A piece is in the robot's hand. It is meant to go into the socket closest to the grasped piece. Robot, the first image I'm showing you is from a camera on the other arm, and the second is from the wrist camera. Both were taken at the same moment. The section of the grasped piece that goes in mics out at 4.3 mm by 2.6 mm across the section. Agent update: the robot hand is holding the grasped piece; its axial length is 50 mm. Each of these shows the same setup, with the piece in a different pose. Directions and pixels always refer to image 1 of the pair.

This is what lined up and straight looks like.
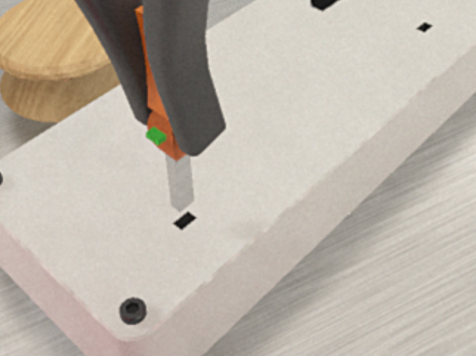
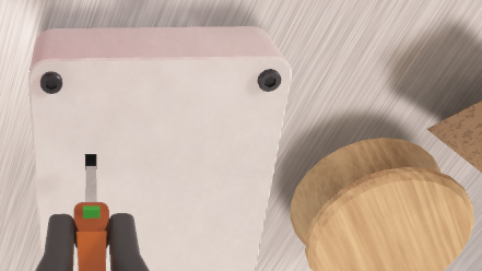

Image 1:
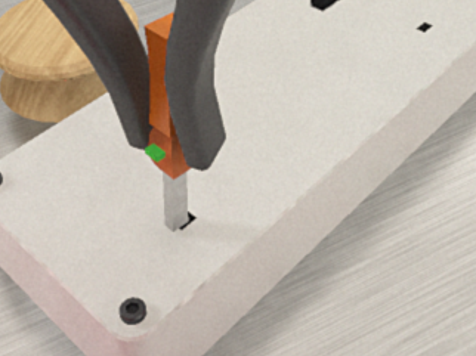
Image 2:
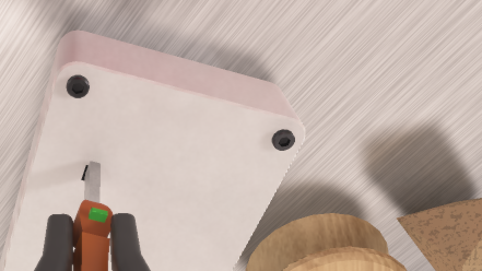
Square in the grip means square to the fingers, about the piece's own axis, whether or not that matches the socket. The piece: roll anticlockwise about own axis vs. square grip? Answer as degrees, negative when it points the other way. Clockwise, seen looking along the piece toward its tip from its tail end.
-17.7
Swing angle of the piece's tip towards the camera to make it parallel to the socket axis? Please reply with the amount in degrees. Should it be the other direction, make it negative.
-2.6
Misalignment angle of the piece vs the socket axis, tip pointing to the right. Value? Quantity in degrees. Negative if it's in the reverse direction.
-3.3
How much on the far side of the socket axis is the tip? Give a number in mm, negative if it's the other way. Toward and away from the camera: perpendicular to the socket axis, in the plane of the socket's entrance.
-1.1
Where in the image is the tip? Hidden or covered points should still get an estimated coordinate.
(176, 223)
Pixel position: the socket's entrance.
(184, 220)
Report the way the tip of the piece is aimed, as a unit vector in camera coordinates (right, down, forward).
[0.01, 0.87, 0.49]
